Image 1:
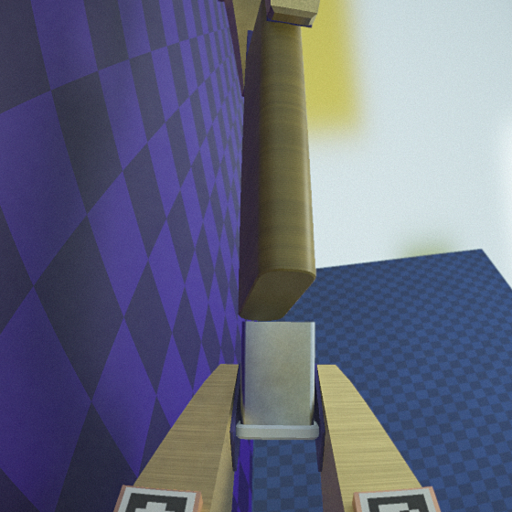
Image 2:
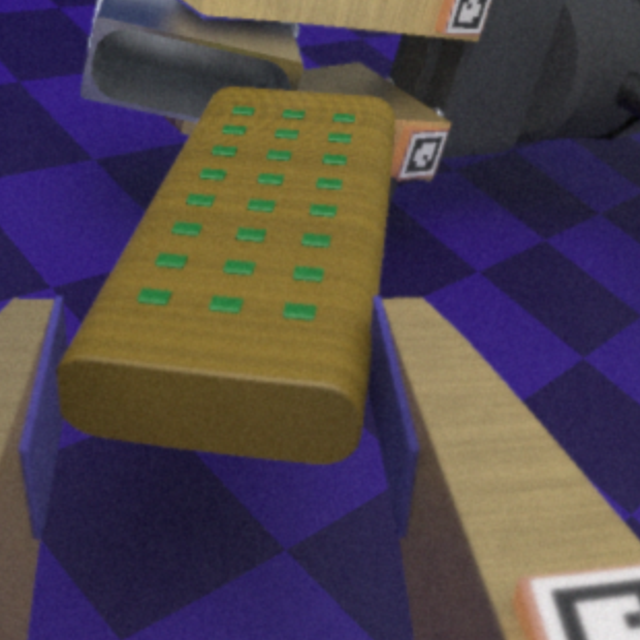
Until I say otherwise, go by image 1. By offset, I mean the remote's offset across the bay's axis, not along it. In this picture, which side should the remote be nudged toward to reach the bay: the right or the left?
It should be nudged toward the right.

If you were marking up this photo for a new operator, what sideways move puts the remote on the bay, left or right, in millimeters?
Right, 2.2 mm

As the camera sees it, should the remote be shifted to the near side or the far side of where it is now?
the far side

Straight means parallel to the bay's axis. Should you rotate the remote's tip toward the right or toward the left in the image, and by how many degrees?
Toward the left, 2°

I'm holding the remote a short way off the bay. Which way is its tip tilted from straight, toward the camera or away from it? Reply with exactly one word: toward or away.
toward

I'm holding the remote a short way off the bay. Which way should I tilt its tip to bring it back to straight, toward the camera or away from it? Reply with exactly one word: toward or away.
away

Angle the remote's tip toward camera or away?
away
